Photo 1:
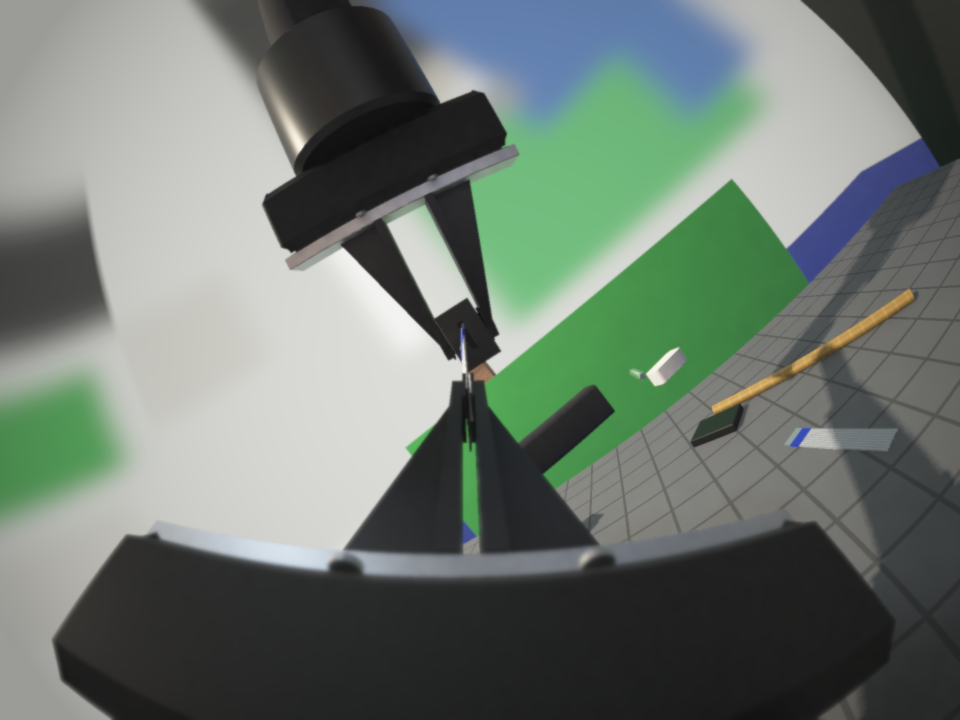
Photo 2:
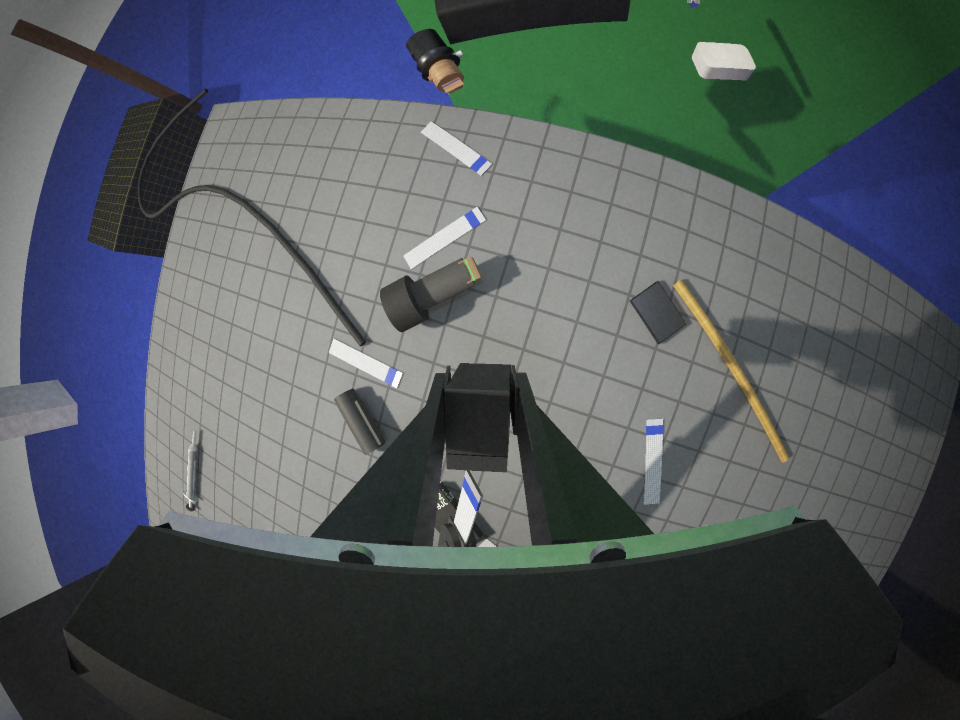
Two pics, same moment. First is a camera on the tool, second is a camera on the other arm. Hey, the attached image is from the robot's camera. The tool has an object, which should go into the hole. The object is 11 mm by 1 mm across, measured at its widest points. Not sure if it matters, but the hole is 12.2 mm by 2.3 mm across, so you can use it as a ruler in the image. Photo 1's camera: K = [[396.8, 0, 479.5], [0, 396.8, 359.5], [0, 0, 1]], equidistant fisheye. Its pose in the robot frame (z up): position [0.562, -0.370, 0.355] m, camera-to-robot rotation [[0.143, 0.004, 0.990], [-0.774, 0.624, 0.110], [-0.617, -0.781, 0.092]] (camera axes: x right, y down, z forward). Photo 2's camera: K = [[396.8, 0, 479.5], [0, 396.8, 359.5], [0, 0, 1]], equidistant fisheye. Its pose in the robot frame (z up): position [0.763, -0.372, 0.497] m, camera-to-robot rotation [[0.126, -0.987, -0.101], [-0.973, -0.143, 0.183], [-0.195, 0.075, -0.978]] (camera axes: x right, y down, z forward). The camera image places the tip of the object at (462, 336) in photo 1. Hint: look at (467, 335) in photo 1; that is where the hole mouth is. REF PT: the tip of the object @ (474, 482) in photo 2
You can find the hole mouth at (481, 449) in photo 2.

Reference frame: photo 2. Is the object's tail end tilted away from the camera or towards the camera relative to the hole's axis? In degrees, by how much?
25° away
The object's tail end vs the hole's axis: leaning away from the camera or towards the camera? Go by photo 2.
away
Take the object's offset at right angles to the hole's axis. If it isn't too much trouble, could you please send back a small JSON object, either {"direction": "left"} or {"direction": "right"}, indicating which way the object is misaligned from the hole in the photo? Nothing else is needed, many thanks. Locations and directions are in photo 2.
{"direction": "left"}
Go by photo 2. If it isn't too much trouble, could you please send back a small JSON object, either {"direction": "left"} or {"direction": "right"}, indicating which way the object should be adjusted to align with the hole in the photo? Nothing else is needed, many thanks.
{"direction": "right"}
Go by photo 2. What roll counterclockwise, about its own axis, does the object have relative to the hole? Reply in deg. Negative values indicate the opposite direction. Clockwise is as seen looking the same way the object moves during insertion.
-34
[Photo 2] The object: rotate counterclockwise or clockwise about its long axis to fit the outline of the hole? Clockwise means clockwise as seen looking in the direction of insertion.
counterclockwise
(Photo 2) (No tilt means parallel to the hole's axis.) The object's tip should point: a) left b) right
a
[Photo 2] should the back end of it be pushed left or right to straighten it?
right
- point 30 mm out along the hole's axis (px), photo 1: (467, 336)
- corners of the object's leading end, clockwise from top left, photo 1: (461, 323), (463, 323), (463, 348), (460, 348)
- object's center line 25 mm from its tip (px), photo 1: (465, 370)
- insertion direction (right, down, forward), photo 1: [-0.03, -0.07, 1.00]
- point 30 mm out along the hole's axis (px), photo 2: (480, 526)
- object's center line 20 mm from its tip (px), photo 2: (466, 511)
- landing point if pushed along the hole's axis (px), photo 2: (474, 450)
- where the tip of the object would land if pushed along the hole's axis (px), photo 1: (462, 336)
